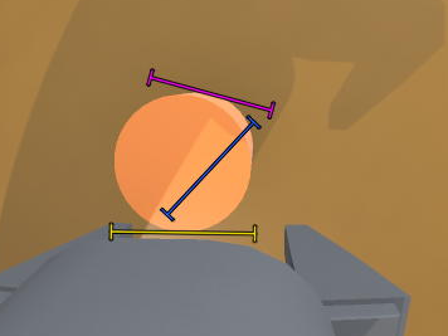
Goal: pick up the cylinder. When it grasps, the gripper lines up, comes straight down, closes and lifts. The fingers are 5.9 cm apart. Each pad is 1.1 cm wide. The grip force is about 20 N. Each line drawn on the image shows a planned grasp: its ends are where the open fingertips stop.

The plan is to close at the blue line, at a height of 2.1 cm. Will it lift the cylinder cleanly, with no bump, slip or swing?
Yes
